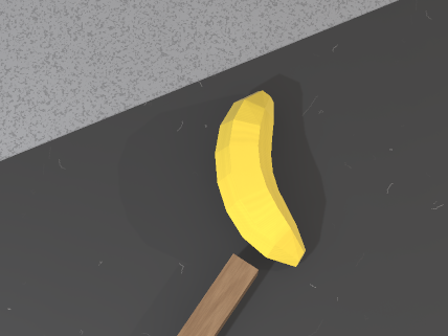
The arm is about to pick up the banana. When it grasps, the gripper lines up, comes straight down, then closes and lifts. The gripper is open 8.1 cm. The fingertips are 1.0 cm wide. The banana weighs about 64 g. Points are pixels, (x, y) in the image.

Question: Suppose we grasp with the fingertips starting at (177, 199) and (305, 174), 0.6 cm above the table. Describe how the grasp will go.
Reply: It's held firmly, and lifts cleanly.
